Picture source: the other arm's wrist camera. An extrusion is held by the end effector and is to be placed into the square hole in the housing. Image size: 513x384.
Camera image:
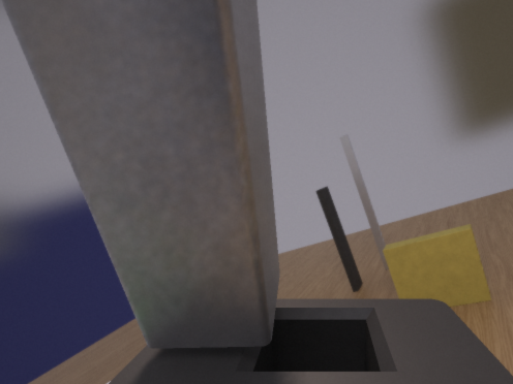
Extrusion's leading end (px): [221, 303]
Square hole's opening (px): [317, 333]
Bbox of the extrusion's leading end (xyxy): [144, 269, 280, 348]
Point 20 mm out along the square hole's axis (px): [317, 228]
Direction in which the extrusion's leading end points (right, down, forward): [-0.01, 0.83, 0.56]
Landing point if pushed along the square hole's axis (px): [223, 333]

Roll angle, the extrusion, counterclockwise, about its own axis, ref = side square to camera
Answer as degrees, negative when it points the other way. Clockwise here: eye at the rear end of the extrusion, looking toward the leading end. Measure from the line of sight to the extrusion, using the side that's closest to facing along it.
-20

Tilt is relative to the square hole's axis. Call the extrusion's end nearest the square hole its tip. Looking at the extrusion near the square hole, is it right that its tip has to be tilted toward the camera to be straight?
Yes

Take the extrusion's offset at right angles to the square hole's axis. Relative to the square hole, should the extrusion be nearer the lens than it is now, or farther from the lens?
Nearer

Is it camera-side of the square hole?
No.

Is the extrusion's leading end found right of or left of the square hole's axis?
Left

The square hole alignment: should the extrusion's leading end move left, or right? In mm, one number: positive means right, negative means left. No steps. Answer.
17

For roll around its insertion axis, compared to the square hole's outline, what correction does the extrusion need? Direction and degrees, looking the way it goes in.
Clockwise 2°

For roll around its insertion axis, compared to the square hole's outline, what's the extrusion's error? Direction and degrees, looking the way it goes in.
Counterclockwise 2°
